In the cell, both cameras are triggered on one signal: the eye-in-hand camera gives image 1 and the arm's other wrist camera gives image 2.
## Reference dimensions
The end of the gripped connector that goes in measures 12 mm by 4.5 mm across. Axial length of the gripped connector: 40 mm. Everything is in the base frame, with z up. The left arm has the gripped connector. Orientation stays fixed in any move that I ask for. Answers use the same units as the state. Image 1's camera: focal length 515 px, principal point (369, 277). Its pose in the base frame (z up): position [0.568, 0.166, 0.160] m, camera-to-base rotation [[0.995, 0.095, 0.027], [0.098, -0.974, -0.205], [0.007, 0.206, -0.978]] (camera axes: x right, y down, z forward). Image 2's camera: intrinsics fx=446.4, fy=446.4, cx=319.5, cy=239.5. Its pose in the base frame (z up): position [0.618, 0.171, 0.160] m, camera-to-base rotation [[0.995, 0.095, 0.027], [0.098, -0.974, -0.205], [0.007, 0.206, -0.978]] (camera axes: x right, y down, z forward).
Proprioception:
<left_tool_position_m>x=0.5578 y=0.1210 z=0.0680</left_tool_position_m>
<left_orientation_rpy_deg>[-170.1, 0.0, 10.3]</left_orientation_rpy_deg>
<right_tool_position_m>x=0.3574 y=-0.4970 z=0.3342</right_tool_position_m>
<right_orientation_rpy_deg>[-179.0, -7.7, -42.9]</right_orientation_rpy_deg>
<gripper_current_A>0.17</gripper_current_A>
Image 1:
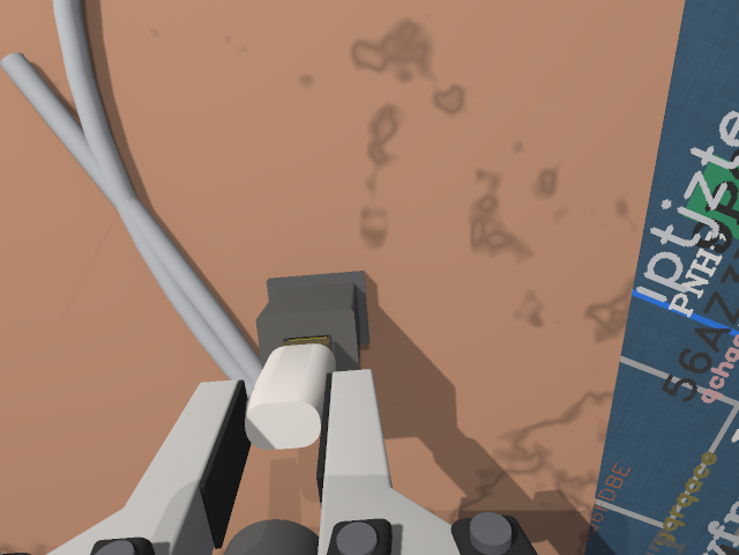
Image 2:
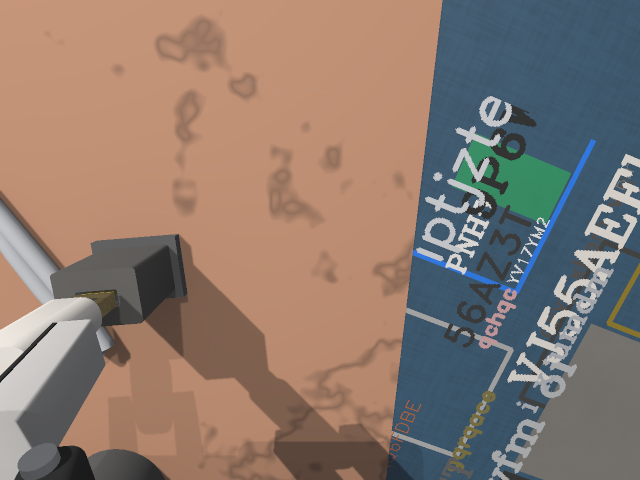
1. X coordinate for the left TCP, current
0.5578 m
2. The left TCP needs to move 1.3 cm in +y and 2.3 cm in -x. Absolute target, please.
x=0.5348 y=0.1340 z=0.0680
